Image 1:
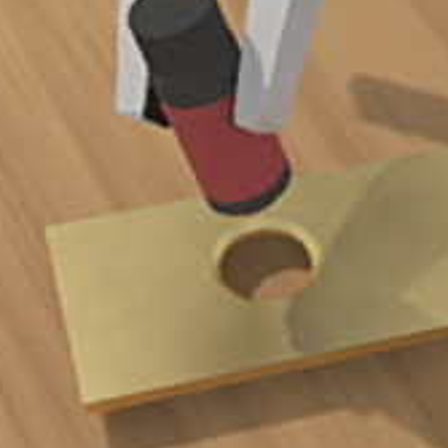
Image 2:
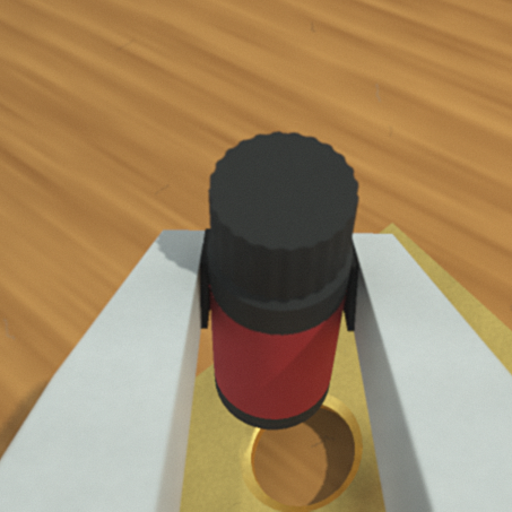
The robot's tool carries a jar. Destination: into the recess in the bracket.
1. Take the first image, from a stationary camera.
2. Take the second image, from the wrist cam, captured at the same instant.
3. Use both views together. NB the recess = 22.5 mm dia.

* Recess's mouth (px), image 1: (265, 259)
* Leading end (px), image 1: (251, 189)
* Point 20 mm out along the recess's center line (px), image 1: (264, 205)
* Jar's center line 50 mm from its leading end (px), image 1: (180, 29)
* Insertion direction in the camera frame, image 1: [-0.03, 0.73, 0.68]
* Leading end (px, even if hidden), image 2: (272, 380)
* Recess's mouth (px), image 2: (299, 449)
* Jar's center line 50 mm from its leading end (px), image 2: (282, 219)
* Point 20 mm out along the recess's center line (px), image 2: (272, 411)
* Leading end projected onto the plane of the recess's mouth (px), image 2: (310, 436)
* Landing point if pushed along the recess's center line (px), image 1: (252, 264)
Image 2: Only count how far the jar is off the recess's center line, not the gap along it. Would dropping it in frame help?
Yes
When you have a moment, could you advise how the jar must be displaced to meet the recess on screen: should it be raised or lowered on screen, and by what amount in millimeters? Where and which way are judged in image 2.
Lowered, 3 mm
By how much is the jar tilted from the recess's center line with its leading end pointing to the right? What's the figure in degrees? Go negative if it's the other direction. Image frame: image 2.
-18
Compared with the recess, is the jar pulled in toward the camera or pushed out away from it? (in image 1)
Pulled in
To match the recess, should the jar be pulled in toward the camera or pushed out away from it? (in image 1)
Pushed out
